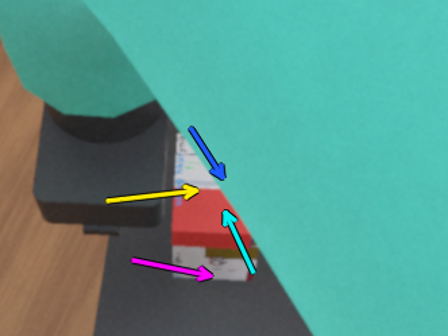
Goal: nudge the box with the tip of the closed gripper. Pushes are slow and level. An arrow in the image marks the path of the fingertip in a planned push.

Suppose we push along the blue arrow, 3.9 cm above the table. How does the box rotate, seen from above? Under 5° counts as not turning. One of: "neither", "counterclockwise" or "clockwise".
clockwise
